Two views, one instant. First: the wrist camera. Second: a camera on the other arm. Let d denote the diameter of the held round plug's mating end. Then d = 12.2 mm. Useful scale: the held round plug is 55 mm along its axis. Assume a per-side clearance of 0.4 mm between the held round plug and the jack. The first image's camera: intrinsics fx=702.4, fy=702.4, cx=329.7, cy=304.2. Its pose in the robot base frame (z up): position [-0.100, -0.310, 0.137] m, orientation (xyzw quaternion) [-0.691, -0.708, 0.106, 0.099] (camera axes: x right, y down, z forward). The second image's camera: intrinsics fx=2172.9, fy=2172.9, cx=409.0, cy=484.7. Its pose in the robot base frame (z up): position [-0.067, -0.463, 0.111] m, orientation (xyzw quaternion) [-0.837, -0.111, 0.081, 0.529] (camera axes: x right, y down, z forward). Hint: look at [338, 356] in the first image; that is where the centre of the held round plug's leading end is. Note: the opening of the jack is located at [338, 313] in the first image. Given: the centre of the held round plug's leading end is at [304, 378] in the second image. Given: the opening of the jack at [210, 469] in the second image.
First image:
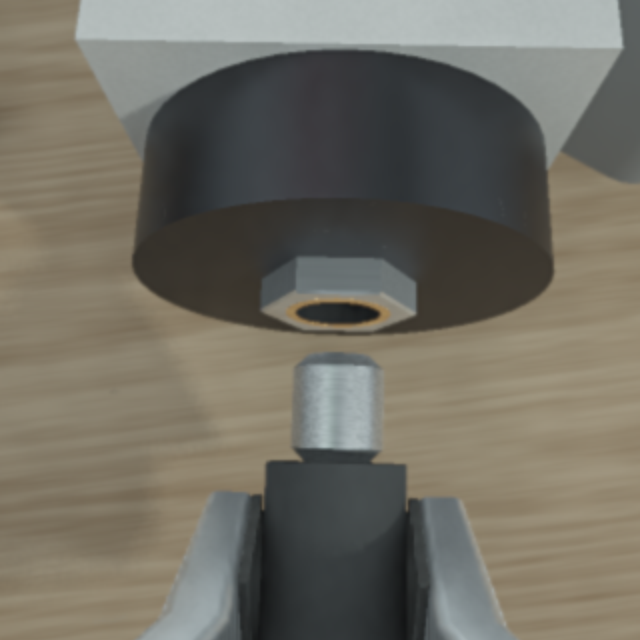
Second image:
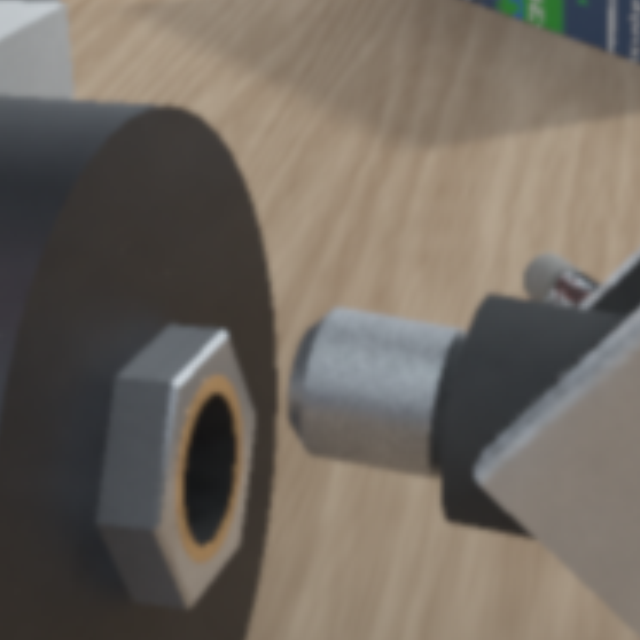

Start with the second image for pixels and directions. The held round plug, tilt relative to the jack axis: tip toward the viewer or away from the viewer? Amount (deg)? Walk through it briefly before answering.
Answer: If it were straight, the held round plug would be seen about 72° from end-on
It's seen about 74° from end-on
Its tail end leans 74 - 72 = 2° away from the viewer, so its tip points toward the viewer
Final answer: toward, 2°
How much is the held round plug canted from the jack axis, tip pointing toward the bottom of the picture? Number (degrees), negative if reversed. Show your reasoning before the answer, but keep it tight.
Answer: Tip at [304, 378]
10 mm back along its center line: [423, 399]
If it were straight, that would be at [423, 389]
The difference has a component of 10.5 px toward the bottom of the picture
At about 12.56 px/mm, that's 10.5 / 12.56 = 0.8 mm
Its tail end leans asin(0.8 / 10) = 5° that way, so its tip points toward the top of the picture
Final answer: -5
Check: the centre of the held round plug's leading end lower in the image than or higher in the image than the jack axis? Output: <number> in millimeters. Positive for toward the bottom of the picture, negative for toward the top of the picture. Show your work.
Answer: Tip at [304, 378], jack at [210, 469]
Gap along the axis ≈ 8.5 mm
Pushed straight in, it lands at [205, 368]
Its miss has a component of 99.3 px toward the top of the picture
Scale that way ≈ 12.12 px/mm
Offset = 99.3 / 12.12 = 8.2 mm
Final answer: -8.2
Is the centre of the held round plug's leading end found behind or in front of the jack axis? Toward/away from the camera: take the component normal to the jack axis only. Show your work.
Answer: The second image: tip at [304, 378], jack at [210, 469]
The first image: tip at [338, 356], jack at [338, 313]
Let g be the gap along the axis, d the offset away from the second image's camera, and s the offset downward in the second image
s ≈ -8.2 mm
In the second image it looks 6.7 mm out along the axis: 0.94 g + 0.34 d + 0.01 s = 6.7
In the first image it looks 0.2 mm across the axis (right is positive): 0.91 d - 0.42 s = 0.2
Solving: g = 8.5 mm, d = -3.6 mm
Final answer: in front
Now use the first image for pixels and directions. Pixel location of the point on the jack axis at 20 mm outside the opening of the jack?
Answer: [335, 448]
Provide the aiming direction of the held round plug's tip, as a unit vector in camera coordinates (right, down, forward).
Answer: [0.03, -0.98, 0.20]
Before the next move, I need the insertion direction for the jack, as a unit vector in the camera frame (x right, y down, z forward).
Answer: [0.03, -0.96, 0.29]
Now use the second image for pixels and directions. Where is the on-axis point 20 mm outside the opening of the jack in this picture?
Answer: [442, 493]
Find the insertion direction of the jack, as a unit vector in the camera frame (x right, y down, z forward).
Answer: [-0.96, -0.10, 0.25]
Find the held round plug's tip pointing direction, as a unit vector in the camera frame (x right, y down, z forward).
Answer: [-0.96, -0.18, 0.21]
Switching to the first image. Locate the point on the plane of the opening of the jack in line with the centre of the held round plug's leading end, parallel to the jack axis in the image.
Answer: [340, 296]
